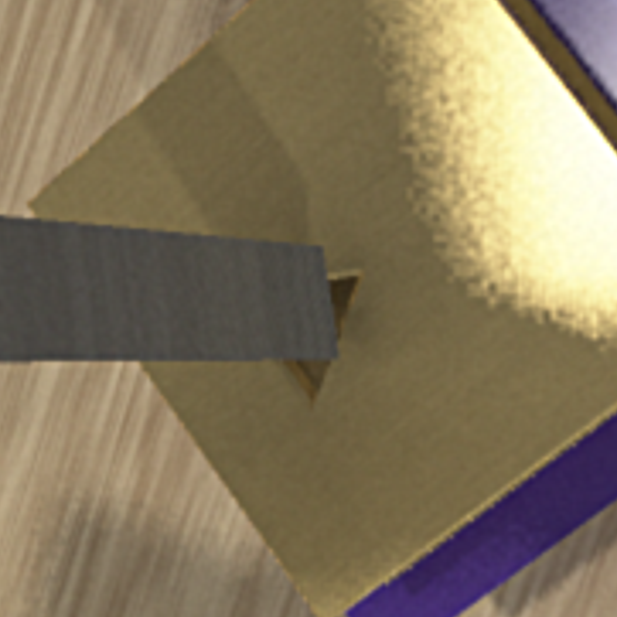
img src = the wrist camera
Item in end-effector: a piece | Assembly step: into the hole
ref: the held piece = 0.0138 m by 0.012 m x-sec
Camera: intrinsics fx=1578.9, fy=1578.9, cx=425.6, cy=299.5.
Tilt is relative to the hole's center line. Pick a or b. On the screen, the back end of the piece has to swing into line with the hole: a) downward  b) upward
a
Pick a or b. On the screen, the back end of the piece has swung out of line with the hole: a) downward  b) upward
b
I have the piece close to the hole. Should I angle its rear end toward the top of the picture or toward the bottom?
Bottom
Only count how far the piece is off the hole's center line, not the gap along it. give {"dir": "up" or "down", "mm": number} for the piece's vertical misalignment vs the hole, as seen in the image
{"dir": "up", "mm": 1.6}
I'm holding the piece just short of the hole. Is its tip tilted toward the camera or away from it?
Toward the camera.
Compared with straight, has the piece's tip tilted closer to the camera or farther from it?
Closer to the camera.
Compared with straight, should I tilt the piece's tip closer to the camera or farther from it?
Farther from the camera.
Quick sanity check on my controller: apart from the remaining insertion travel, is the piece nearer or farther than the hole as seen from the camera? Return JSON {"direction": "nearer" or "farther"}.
{"direction": "nearer"}
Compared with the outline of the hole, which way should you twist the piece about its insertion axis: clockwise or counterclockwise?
Twist it clockwise.
